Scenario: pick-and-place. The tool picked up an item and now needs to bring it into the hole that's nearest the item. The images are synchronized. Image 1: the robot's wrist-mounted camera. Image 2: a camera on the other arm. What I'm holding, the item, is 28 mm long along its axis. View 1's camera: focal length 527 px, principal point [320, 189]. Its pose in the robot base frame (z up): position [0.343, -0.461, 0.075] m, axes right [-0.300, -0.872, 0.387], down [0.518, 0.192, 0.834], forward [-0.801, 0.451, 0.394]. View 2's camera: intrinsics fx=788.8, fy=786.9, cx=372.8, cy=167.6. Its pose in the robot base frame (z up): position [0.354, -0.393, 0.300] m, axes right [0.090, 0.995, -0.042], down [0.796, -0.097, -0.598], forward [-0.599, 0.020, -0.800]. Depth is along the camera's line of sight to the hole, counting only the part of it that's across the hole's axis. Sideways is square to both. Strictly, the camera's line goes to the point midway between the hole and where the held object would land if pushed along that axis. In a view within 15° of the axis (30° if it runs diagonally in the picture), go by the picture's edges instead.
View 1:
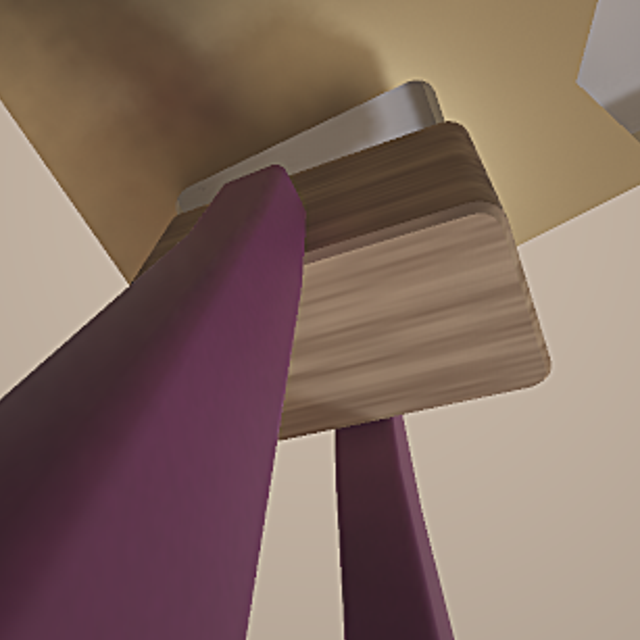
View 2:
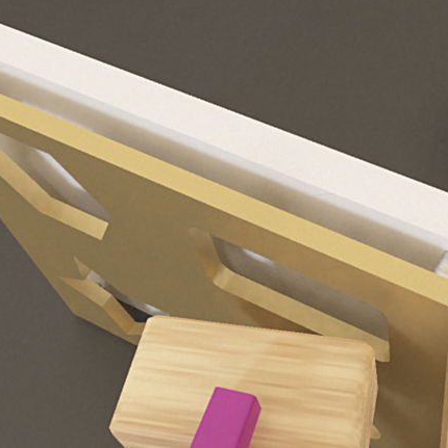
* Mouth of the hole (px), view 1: [330, 202]
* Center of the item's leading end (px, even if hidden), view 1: [335, 239]
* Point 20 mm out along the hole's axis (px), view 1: [356, 244]
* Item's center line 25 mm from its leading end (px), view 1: [325, 339]
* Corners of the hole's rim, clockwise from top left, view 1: [166, 197], [428, 71], [473, 206], [241, 320]
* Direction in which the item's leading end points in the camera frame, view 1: [0.08, -0.46, 0.88]
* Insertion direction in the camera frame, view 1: [-0.21, -0.34, 0.92]
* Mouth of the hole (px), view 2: [289, 296]
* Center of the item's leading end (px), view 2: [267, 352]
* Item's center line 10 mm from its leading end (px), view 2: [257, 391]
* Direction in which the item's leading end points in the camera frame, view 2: [0.15, -0.79, 0.59]
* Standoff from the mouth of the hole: 15.7 mm
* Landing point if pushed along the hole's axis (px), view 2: [299, 300]
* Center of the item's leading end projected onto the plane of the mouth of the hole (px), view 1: [318, 207]

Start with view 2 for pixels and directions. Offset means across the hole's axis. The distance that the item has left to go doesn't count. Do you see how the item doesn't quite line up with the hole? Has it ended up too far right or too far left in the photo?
It's ended up too far right.

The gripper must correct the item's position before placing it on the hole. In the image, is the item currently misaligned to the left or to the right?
To the right

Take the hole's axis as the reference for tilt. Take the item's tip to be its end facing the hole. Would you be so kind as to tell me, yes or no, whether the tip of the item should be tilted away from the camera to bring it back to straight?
No

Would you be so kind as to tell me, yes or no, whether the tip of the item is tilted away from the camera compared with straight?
Yes

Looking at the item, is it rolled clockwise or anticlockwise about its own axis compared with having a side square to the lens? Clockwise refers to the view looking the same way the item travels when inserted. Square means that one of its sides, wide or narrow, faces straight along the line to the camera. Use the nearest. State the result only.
Anticlockwise

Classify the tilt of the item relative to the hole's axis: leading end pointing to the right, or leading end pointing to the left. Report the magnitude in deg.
Left, 17°

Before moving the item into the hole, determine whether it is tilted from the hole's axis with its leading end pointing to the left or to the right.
Left
